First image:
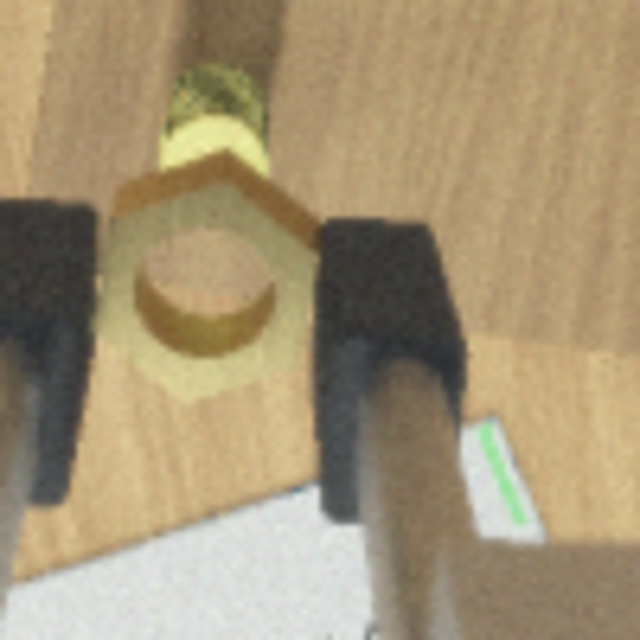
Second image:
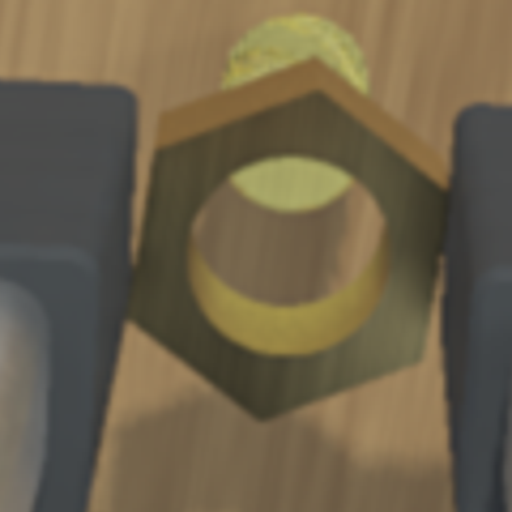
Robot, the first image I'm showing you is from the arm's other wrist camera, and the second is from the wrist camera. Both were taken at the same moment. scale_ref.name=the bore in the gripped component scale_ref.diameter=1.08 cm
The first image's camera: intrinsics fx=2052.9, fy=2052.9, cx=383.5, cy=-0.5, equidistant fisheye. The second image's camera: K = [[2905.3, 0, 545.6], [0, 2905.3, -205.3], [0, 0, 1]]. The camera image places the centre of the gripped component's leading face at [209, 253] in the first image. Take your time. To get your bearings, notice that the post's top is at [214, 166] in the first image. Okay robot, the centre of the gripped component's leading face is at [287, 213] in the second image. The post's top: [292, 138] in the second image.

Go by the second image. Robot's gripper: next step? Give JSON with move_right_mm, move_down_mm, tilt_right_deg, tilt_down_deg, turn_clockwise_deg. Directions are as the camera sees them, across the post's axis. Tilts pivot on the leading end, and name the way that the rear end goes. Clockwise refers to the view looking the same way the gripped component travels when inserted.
{"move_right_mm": 0.0, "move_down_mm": 0.3, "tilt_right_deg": -2, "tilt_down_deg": -1, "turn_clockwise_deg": 0}
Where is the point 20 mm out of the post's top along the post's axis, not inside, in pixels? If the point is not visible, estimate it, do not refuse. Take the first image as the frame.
[209, 250]
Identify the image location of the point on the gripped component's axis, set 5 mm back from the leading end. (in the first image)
[206, 277]
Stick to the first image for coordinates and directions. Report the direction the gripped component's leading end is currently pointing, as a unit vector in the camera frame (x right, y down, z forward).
[-0.03, -0.25, 0.97]
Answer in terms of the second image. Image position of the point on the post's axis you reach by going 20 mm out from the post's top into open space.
[287, 221]
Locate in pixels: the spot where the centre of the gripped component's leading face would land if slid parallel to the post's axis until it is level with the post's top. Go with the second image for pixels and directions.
[293, 132]
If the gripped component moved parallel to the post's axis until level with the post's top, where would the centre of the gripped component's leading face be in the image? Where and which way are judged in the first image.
[214, 169]
